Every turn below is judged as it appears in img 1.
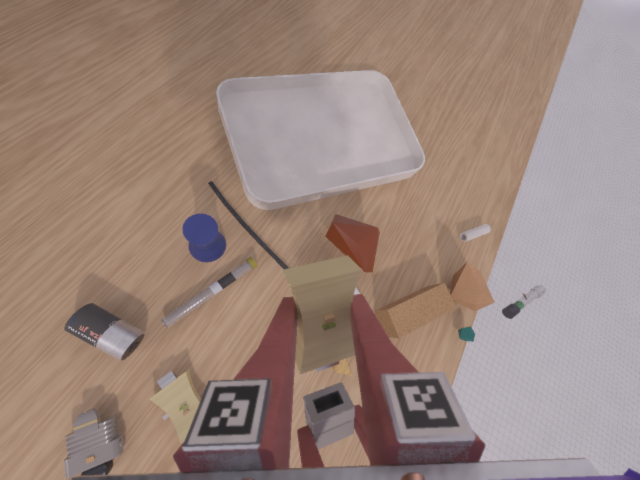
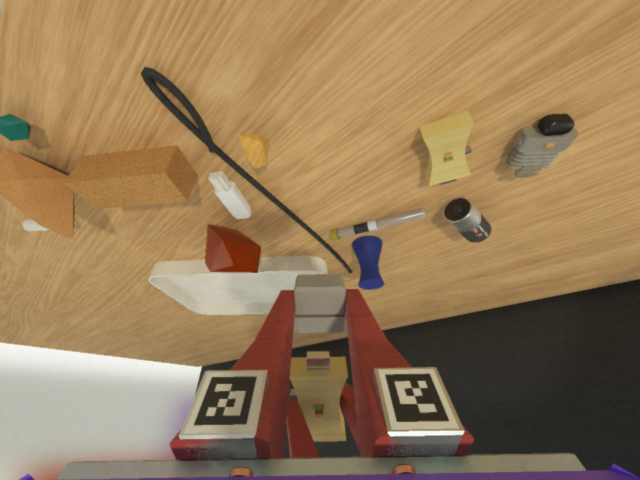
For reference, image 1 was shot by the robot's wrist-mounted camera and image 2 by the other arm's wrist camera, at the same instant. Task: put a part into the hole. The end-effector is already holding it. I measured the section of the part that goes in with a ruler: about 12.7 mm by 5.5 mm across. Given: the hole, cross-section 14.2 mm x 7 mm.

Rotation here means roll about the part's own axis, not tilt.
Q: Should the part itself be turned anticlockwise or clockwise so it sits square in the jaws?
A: clockwise
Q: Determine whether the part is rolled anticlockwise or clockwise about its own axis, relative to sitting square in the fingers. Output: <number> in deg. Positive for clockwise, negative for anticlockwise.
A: -20
